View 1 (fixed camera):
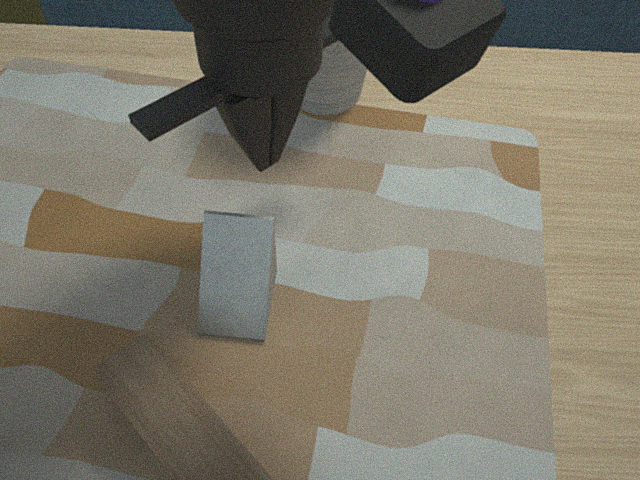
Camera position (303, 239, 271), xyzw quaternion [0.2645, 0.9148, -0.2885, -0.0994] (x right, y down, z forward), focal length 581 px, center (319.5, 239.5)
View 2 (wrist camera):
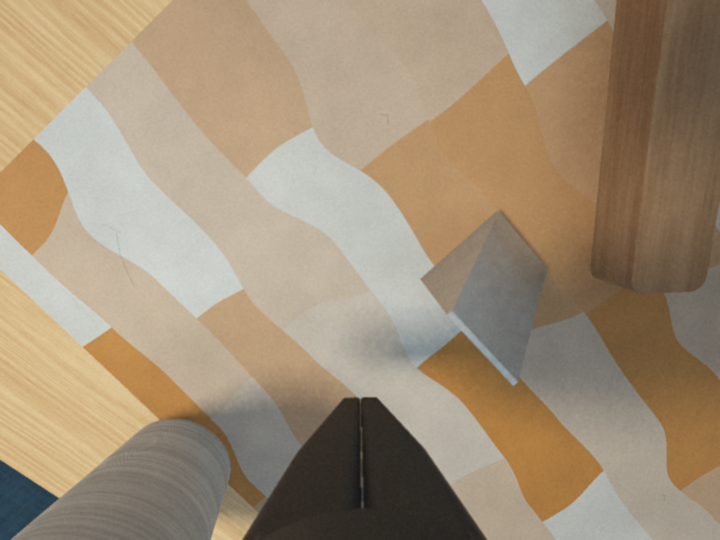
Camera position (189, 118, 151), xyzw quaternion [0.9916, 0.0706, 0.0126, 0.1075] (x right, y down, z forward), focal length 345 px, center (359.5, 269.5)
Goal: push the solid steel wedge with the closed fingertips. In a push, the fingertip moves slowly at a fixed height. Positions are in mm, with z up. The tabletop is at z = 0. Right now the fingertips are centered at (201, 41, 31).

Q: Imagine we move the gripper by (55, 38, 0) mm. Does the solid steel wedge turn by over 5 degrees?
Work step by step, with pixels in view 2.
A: The push goes from (360, 401) to (523, 327).
In view 2, it goes mostly right.
The center of mass is at (483, 292). Projected to the push's height, it's at (498, 304).
The push's line passes below the center of mass.
Pushing right, below the center of mass, turns it counterclockwise.
Answer: Yes.

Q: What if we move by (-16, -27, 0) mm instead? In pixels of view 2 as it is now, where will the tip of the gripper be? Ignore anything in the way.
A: (311, 456)

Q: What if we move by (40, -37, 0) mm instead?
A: (443, 491)
